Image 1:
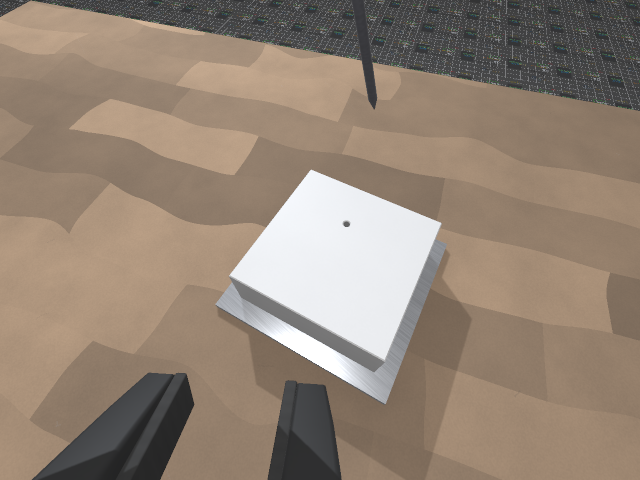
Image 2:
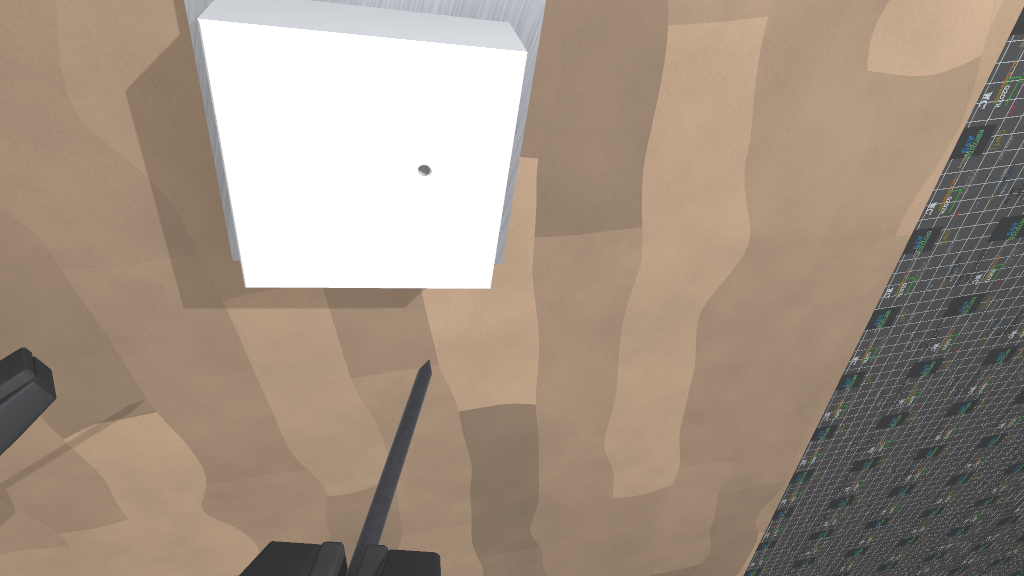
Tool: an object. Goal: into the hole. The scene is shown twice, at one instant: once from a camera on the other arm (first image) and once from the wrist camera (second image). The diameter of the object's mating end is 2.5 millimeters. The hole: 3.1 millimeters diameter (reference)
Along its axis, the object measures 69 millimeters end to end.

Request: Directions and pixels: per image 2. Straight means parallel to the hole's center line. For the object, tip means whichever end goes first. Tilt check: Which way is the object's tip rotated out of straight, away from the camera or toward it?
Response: The tip is rotated 12° away from the camera.

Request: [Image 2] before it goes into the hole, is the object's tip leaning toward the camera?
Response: no

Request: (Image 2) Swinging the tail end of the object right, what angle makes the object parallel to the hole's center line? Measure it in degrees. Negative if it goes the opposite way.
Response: 13

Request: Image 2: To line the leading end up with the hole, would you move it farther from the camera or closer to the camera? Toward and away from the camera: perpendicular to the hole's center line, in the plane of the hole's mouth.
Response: Closer

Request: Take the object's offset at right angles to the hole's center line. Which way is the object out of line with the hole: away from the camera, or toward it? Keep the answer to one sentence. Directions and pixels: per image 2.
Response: It is out of line away from the camera.

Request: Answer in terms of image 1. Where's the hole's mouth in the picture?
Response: [346, 223]

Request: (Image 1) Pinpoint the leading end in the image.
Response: [374, 109]

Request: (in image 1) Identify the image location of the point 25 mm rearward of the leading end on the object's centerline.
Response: [360, 20]

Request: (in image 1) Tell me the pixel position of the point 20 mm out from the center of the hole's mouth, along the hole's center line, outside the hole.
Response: [350, 196]

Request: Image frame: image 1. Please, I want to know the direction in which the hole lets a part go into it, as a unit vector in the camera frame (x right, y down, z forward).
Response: [-0.01, 0.52, 0.85]

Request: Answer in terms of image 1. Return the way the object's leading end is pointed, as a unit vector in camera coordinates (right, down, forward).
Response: [0.27, 0.38, 0.89]

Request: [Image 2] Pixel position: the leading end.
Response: [428, 360]

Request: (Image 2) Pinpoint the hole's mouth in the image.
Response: [424, 171]

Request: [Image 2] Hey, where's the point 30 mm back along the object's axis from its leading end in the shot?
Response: [385, 490]

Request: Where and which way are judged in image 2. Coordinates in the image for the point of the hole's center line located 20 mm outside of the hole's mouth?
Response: [428, 212]

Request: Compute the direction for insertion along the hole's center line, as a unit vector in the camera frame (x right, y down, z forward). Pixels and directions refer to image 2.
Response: [-0.17, -0.63, 0.76]

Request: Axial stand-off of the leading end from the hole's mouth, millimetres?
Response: 63.5 mm

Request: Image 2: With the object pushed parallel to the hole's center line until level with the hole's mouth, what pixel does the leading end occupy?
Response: [413, 185]

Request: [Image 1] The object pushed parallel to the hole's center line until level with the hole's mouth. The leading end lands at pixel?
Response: [352, 231]
